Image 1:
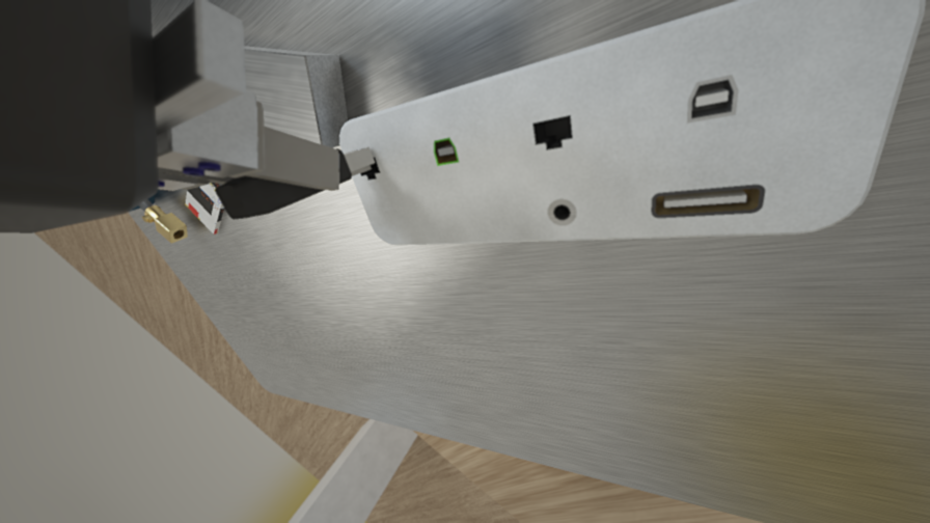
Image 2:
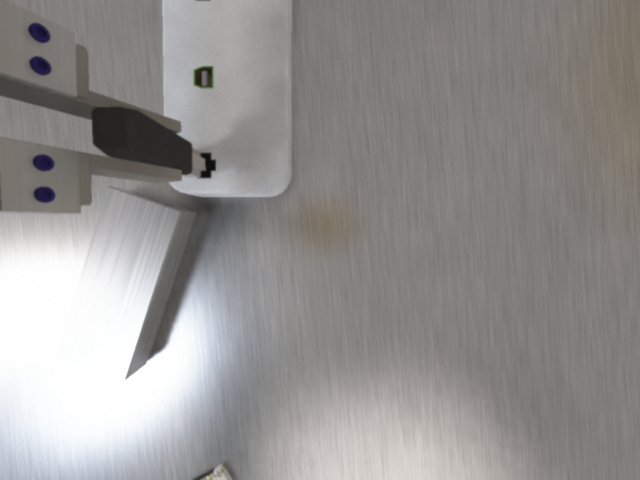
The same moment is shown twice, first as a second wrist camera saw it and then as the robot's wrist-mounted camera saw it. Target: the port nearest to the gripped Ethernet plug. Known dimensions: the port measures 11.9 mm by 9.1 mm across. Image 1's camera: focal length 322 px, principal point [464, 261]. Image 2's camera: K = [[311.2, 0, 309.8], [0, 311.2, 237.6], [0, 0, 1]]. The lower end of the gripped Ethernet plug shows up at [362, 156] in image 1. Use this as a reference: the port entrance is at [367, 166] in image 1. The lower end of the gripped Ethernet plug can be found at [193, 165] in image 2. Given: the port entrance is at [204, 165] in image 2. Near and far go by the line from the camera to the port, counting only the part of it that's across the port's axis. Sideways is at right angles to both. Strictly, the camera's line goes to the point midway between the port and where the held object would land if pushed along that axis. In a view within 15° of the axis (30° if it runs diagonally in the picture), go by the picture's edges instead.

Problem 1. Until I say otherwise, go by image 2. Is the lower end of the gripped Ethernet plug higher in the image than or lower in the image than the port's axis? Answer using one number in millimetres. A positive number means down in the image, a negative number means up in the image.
2.0
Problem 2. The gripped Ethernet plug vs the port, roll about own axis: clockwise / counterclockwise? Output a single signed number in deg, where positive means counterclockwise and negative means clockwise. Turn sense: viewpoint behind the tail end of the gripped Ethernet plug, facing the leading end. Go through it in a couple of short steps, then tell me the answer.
Across its leading end, its midline runs from [193, 152] to [193, 177]
Matched to the port, that would run from [193, 152] to [193, 177]
So it's rolled about 0°
So: 0
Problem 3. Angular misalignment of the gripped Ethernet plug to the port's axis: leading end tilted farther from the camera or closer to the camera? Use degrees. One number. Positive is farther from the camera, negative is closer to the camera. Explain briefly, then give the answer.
If it were straight, the gripped Ethernet plug would be seen about 25° from end-on
It's seen about 25° from end-on
Its tail end leans 25 - 25 = 0°
So: 0
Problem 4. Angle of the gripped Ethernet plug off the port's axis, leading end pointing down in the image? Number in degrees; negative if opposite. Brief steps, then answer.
Leading end at [193, 165]
50 mm back along its center line: [124, 134]
If it were straight, that would be at [124, 132]
The difference has a component of 1.2 px down in the image
At about 3.32 px/mm, that's 1.2 / 3.32 = 0.4 mm
Its tail end leans asin(0.4 / 50) = 0° that way
So: 0
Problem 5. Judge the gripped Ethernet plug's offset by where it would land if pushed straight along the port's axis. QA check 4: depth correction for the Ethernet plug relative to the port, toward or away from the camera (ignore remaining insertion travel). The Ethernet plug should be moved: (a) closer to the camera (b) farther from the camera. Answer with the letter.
a
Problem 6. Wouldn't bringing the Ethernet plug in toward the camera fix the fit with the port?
Yes
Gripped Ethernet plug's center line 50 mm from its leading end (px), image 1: [253, 195]
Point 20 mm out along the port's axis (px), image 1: [333, 180]
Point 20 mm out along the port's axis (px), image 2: [185, 155]
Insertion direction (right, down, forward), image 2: [0.04, -0.04, 1.00]
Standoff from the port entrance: 0.8 mm
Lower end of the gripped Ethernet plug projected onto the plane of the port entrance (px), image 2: [194, 165]
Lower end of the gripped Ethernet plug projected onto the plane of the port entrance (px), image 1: [363, 156]
